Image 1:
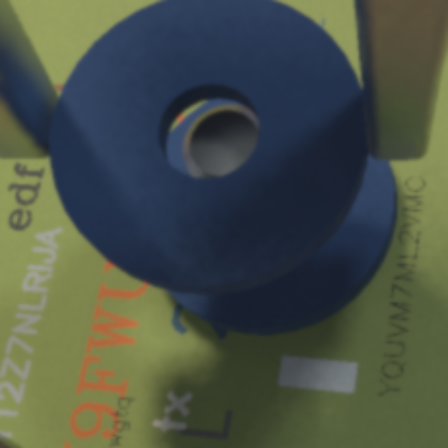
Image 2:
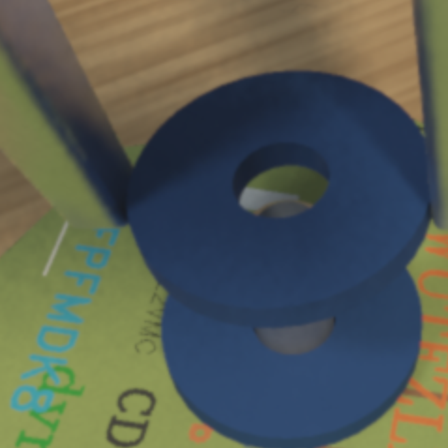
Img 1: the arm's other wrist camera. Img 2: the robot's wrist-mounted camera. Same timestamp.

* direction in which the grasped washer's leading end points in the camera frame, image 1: [0.00, 0.37, 0.93]
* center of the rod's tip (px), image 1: (223,142)
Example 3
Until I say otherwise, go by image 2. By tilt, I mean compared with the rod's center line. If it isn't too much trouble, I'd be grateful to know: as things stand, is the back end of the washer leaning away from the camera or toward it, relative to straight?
Away
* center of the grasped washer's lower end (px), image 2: (286,202)
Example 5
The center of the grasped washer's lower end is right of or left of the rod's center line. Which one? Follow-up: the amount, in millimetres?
right, 0.2 mm
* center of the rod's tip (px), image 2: (287,229)
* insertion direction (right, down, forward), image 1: [0.10, 0.38, 0.92]
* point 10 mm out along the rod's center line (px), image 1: (199,108)
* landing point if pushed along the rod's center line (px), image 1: (223,154)
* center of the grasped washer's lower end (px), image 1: (215,144)
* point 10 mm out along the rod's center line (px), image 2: (283,178)
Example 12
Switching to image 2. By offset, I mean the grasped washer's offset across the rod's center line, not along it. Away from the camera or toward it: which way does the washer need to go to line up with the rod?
toward
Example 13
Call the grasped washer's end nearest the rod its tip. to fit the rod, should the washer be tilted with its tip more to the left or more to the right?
left
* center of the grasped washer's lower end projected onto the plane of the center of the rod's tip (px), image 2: (287,218)
